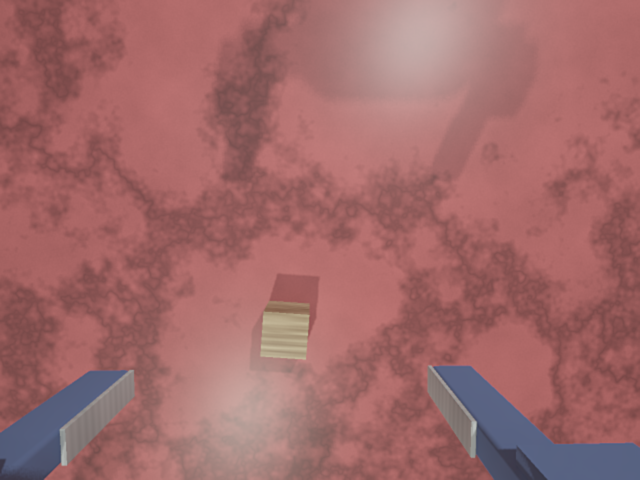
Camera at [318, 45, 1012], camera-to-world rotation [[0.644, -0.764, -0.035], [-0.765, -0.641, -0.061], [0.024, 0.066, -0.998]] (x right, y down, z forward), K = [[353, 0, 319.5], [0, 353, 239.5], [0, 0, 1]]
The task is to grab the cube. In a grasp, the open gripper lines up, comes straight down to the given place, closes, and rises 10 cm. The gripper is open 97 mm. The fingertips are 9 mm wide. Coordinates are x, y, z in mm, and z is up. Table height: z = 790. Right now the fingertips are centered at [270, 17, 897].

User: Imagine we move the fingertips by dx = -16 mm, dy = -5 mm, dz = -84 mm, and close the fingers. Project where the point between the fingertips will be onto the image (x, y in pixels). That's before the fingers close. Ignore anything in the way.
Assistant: [283, 339]

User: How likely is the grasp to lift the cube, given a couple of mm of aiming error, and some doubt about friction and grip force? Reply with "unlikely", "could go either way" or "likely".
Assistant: could go either way
